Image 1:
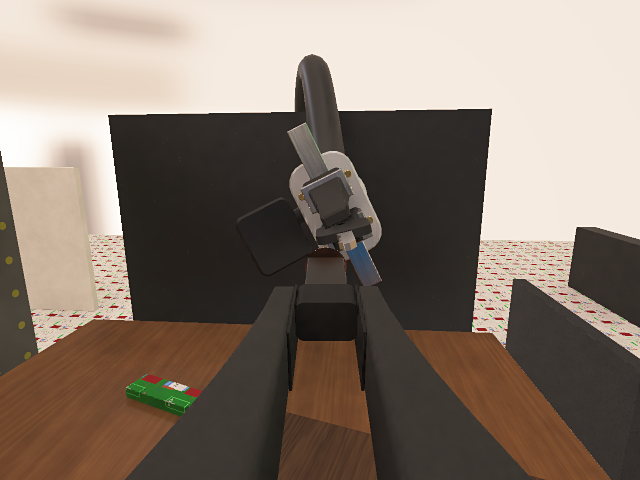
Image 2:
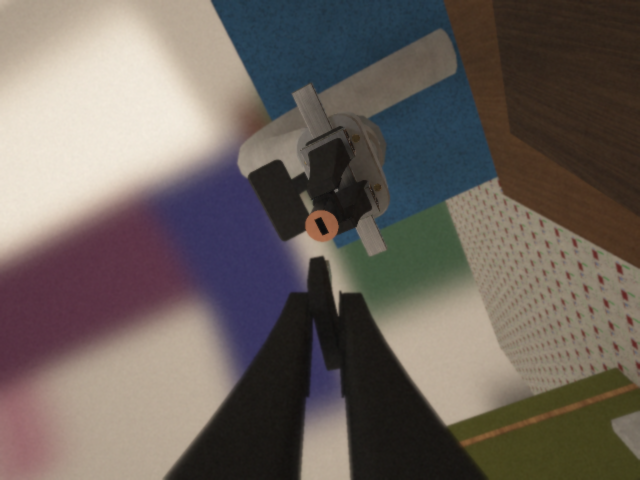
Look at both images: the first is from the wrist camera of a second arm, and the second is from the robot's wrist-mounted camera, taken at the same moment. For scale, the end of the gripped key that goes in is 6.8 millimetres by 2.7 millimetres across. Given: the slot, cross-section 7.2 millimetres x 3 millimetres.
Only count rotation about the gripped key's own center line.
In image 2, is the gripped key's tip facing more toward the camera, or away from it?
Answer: away

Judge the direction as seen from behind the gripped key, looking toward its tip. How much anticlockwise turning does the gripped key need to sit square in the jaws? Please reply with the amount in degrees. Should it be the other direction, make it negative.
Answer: -12.5

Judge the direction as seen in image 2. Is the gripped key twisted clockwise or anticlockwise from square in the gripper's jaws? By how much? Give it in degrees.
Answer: 12.5 degrees anticlockwise
